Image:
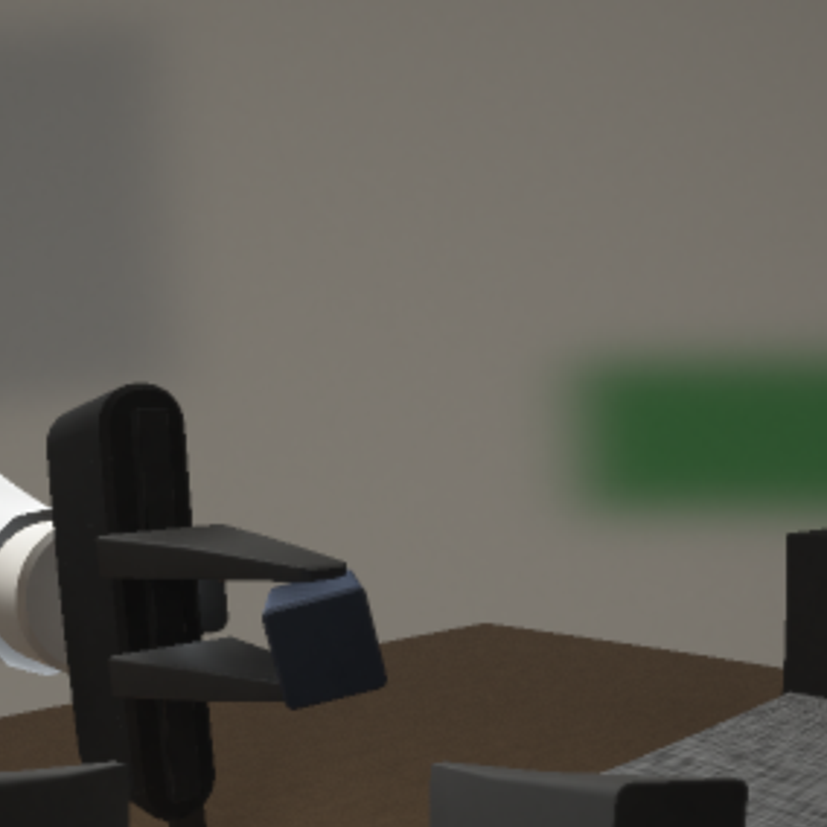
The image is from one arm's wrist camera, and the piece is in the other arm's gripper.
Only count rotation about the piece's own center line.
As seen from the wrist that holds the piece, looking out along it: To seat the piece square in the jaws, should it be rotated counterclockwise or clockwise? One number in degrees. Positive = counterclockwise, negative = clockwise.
11
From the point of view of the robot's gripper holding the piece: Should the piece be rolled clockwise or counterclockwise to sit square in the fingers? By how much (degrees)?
11 degrees counterclockwise
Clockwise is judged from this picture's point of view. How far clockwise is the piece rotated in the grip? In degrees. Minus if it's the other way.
-11
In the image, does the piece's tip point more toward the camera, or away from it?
Toward
